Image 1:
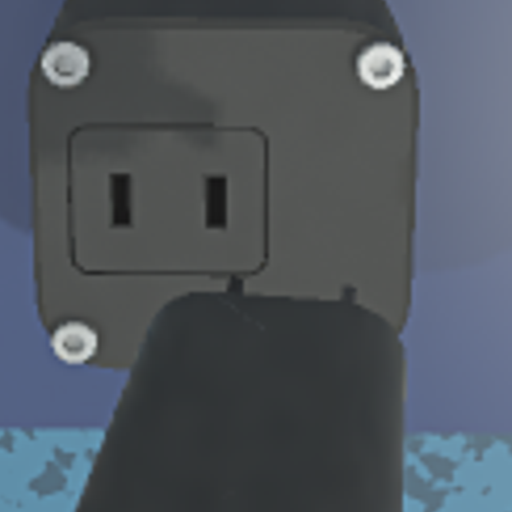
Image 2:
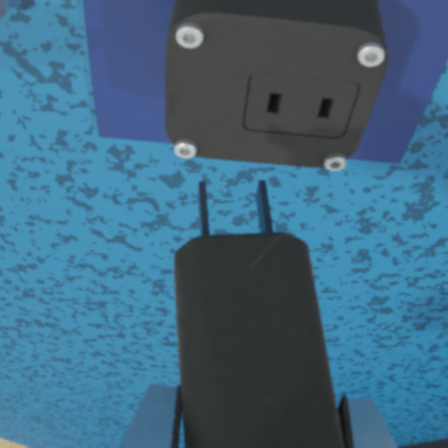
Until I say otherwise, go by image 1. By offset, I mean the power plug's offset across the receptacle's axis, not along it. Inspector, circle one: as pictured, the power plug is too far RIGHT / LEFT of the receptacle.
Right
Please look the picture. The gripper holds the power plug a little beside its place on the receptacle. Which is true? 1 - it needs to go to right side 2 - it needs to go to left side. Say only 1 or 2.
2
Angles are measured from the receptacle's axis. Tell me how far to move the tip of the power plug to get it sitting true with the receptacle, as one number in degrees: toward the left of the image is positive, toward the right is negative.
8°
